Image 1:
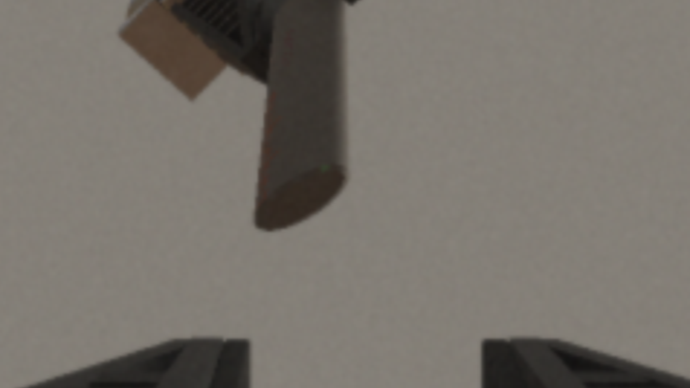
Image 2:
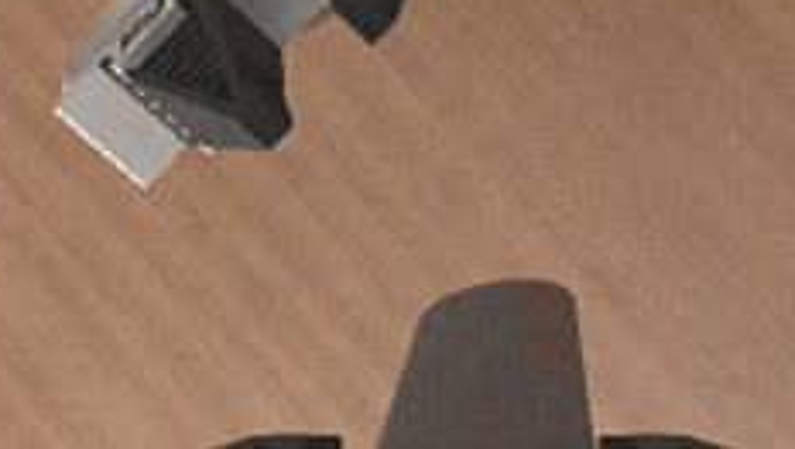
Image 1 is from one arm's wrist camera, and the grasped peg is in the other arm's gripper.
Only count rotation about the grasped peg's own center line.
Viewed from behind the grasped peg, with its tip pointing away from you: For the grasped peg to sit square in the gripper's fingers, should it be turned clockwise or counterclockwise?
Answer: Clockwise
